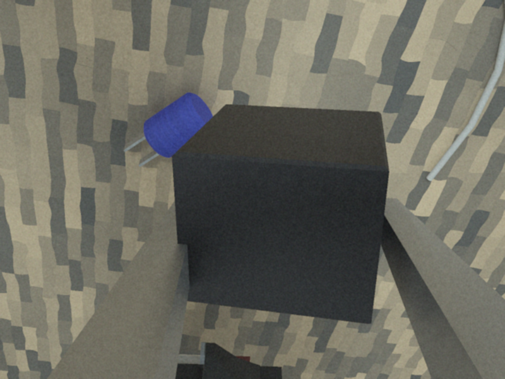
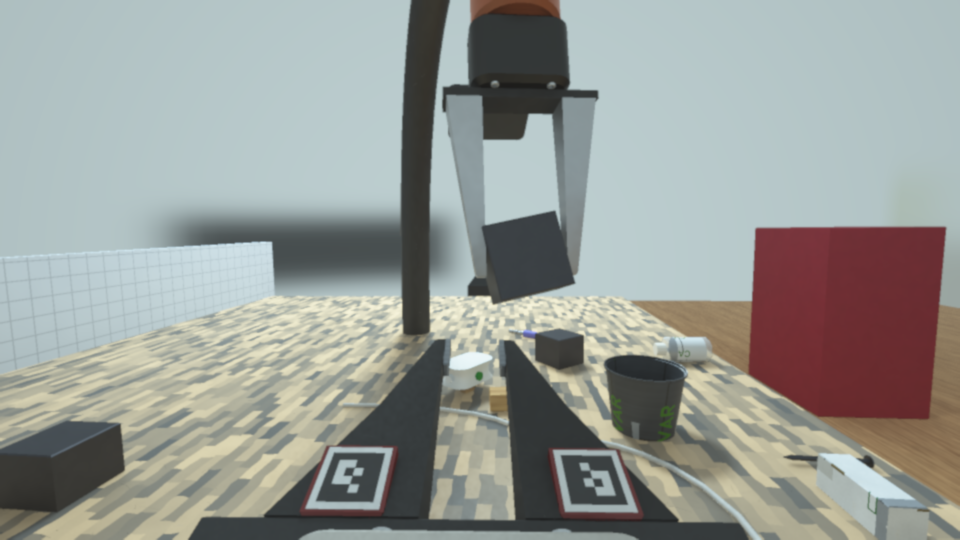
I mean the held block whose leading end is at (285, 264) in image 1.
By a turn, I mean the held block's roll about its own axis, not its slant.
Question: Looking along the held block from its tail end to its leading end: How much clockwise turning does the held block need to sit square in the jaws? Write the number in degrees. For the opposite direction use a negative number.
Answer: -12
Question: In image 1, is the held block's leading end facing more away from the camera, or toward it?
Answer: away
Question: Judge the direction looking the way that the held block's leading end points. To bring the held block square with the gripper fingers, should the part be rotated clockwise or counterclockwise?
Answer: counterclockwise
